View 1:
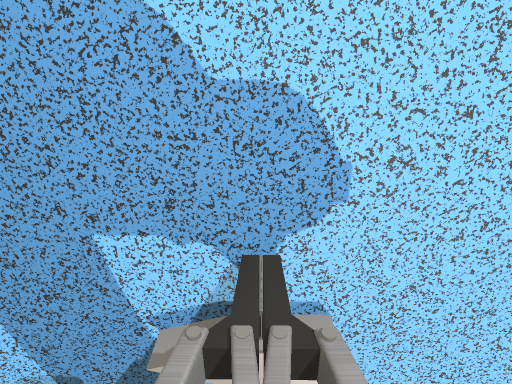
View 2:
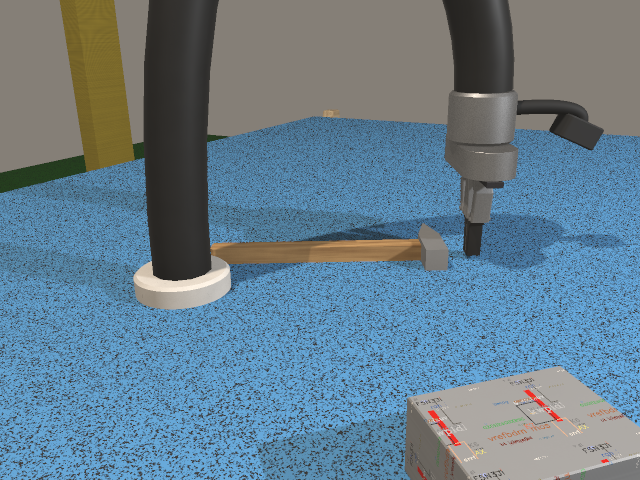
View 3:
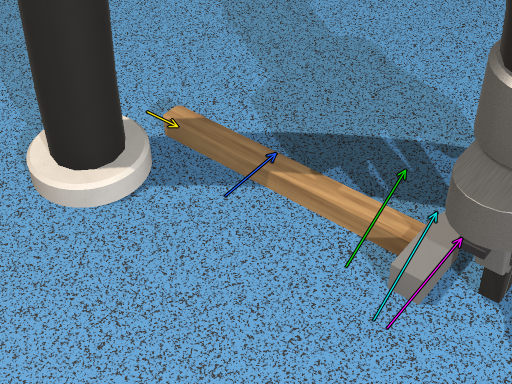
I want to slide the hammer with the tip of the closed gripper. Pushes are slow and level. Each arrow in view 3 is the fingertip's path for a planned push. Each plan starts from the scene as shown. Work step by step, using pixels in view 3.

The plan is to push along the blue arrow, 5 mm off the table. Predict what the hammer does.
Center of mass: [409, 239]
Path: [225, 195] to [275, 153]
Looking along the push, its line passes 127 mm left of the center of mass.
Pushing on the left turns it clockwise.
Answer: It slides, and turns clockwise by about 15° (seen from above).

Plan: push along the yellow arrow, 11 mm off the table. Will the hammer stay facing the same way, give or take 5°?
Center of mass: [409, 239]
Path: [147, 111] to [177, 126]
Looking along the push, its line passes 1 mm right of the center of mass.
That leaves almost no lever to turn it.
Answer: Yes
